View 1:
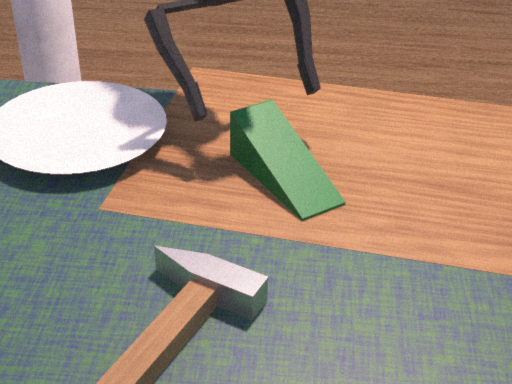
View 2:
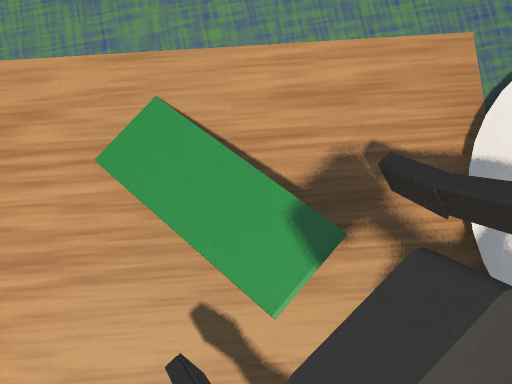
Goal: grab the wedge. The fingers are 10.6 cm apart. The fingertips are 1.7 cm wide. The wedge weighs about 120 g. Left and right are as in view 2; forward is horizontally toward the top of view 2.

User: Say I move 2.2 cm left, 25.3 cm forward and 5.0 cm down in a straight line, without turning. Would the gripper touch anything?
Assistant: Yes
